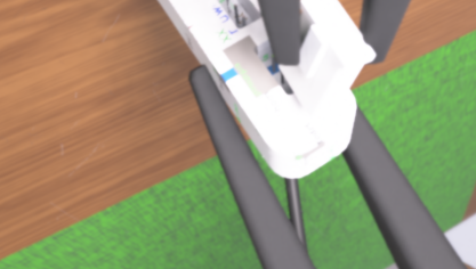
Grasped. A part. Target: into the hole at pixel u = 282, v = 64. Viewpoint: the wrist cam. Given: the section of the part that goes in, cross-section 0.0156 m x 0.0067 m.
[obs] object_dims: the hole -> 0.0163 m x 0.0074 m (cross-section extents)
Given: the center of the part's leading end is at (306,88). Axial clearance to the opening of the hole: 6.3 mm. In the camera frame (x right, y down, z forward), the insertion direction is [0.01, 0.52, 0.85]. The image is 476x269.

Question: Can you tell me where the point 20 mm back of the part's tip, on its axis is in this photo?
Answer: (331,39)
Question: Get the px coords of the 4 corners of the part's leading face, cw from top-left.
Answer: (277,66), (301,57), (335,110), (311,121)
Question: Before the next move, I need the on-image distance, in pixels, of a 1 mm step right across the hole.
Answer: 4.0
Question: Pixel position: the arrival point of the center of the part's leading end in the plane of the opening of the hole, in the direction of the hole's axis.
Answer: (305,100)
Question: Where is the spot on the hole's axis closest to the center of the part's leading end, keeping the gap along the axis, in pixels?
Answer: (281,52)
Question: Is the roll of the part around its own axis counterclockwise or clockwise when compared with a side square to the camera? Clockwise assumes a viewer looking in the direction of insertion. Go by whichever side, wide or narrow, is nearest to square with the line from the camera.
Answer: clockwise
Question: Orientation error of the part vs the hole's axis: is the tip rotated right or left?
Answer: left
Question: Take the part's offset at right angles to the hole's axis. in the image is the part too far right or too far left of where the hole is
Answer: too far right
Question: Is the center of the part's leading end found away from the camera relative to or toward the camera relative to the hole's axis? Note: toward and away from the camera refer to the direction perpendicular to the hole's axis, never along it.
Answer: toward
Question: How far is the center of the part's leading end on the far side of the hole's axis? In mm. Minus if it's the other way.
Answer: -9.7
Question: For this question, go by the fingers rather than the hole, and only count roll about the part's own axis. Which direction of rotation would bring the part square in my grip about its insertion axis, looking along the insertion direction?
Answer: Clockwise
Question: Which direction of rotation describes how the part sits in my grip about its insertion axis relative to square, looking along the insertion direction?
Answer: Counterclockwise
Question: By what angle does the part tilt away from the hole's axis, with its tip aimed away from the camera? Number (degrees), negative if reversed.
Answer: -4
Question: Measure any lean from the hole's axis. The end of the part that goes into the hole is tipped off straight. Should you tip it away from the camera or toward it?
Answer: away
